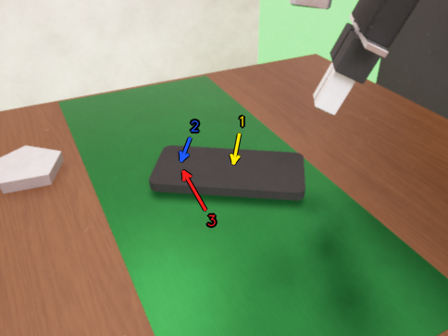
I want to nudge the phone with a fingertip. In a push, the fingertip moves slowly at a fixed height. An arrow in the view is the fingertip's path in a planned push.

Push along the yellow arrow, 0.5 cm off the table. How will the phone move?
It slides along with almost no turn.
